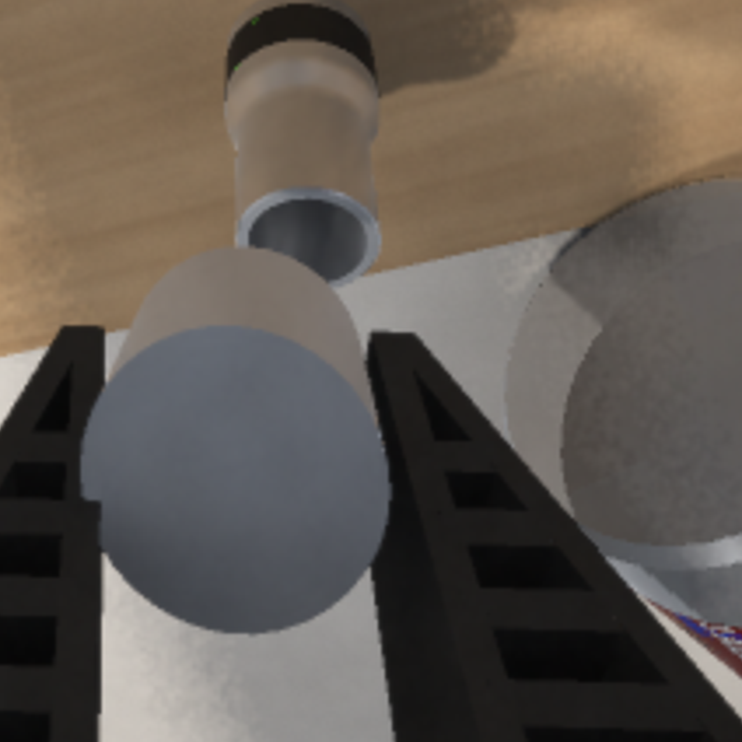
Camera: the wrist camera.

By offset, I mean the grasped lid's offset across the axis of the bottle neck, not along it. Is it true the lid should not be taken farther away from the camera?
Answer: No
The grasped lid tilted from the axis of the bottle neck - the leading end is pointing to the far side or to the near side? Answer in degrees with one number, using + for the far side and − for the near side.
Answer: 32.6
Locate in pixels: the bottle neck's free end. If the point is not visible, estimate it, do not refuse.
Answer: x=307, y=242
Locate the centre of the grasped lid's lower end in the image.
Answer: x=244, y=362
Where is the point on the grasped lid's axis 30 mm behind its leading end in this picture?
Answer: x=232, y=477
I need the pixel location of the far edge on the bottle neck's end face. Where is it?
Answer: x=307, y=293
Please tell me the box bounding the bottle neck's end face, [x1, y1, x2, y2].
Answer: [235, 188, 380, 293]
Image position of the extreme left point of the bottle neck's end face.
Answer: x=235, y=241
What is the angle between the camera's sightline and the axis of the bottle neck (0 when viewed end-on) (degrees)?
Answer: 44.2°
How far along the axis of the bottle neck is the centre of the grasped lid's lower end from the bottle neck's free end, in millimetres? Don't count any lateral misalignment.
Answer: 27.8 mm
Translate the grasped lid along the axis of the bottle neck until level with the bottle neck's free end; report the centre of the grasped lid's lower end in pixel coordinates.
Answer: x=247, y=183
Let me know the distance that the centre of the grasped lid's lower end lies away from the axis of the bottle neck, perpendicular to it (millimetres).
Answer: 12.3 mm
